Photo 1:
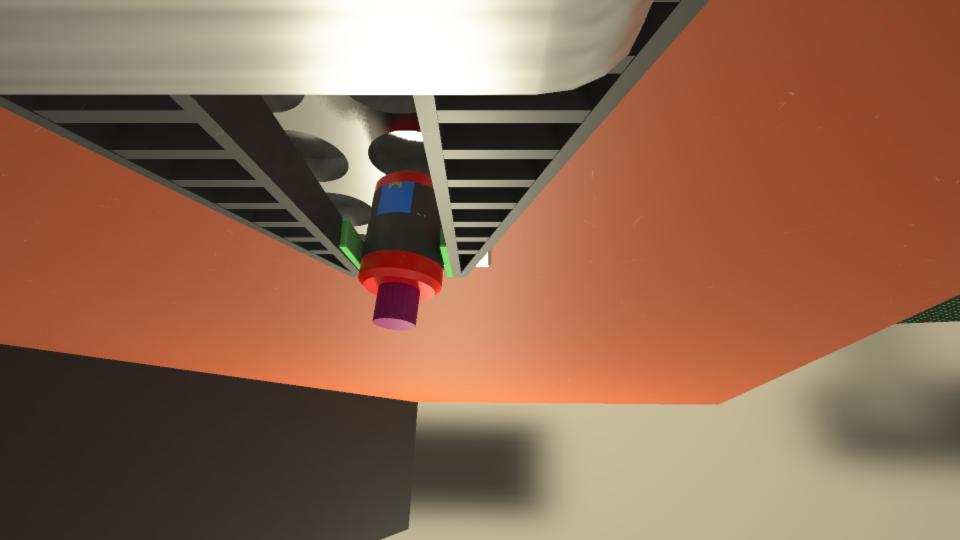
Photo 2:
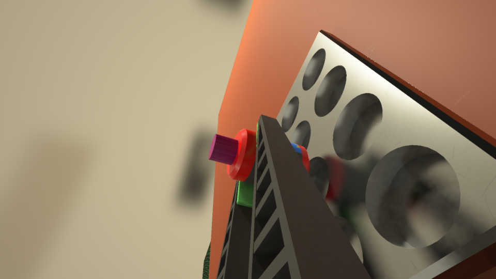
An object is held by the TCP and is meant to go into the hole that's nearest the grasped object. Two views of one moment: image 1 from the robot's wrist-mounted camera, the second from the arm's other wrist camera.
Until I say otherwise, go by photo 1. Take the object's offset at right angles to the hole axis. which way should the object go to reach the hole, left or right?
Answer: left
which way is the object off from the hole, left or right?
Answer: right
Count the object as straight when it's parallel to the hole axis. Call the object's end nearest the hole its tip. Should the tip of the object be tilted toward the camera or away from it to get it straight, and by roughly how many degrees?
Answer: Toward the camera, 3°
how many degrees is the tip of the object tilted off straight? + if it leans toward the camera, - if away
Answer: -3°
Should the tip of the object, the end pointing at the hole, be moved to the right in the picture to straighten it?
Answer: No
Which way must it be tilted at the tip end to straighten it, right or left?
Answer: left
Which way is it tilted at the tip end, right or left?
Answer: right
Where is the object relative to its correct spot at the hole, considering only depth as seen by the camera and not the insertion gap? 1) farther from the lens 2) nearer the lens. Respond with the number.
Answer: 1
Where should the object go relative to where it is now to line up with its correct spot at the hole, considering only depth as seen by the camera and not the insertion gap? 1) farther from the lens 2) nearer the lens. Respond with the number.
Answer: 2
